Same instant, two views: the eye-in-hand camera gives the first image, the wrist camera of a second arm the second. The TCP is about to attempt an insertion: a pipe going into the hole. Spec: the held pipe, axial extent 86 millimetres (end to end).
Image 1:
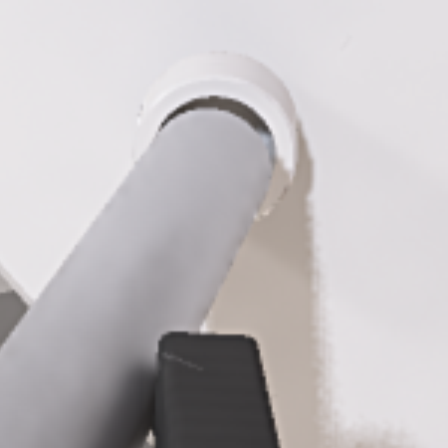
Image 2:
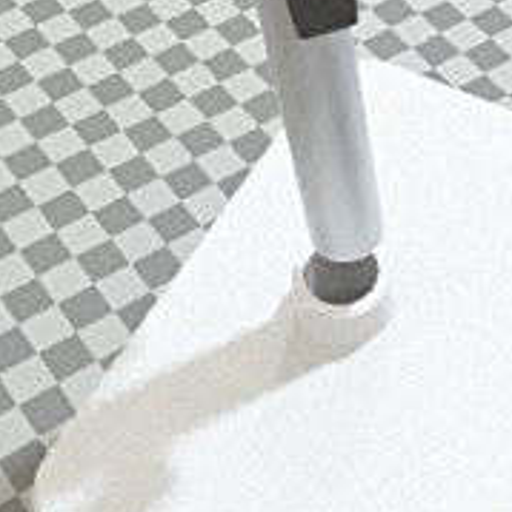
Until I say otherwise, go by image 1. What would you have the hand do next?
Swing the pipe's rear end 7 degrees right, pivoting on its tip. Move the pipe 2.1 mm away from the camera. Then slide it straight in.
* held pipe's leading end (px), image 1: [208, 169]
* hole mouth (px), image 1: [213, 156]
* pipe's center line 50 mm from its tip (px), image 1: [96, 355]
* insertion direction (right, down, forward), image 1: [0.17, -0.38, 0.91]
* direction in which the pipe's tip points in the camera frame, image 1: [0.29, -0.36, 0.89]
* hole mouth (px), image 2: [341, 272]
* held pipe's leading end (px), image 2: [346, 231]
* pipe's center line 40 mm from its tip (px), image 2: [312, 54]
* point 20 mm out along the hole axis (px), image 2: [329, 208]
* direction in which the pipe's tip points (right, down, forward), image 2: [0.09, 0.66, 0.74]
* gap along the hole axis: 11.6 mm
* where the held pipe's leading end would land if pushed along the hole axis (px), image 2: [353, 267]
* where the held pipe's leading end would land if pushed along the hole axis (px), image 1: [213, 136]

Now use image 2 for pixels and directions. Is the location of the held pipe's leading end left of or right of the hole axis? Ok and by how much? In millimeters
right, 2.1 mm

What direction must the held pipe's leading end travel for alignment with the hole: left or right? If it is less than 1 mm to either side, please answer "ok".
left
